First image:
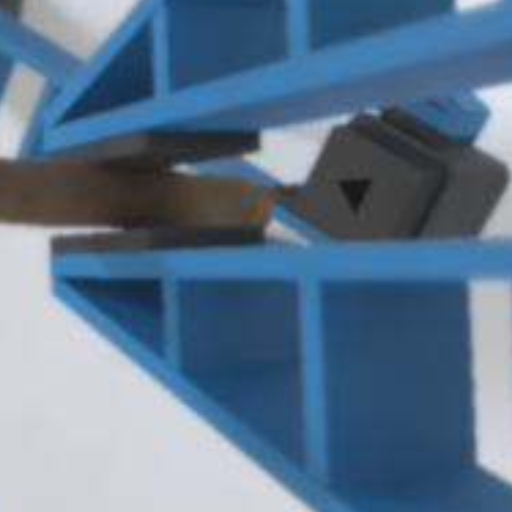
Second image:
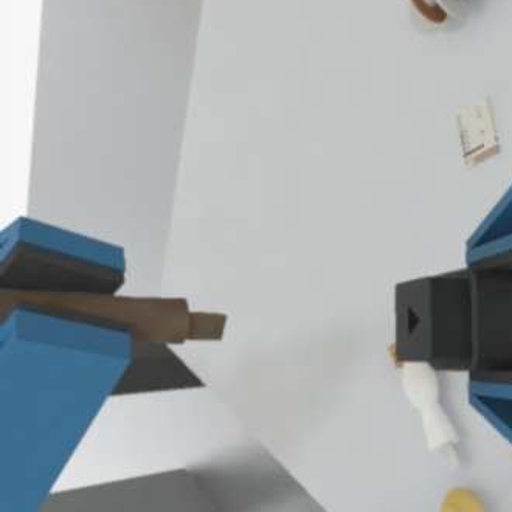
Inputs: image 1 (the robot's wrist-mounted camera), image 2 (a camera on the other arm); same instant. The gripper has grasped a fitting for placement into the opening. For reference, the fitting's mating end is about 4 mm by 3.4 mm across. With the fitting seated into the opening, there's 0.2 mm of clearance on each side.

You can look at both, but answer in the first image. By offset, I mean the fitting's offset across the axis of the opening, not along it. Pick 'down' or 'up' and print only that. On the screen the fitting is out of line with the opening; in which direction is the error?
down
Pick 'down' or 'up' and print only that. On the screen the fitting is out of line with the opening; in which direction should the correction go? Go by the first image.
up
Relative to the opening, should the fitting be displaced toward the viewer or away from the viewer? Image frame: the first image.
Away from the viewer
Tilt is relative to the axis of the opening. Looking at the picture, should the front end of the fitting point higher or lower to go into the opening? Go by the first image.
higher
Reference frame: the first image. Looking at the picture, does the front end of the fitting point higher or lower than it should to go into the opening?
lower
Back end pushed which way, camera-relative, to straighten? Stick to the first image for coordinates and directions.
Toward the camera.
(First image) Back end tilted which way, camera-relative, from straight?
Away from the camera.
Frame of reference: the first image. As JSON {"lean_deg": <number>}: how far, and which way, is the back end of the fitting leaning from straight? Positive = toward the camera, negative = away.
{"lean_deg": -8}
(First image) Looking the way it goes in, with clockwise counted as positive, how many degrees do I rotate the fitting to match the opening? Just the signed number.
+23
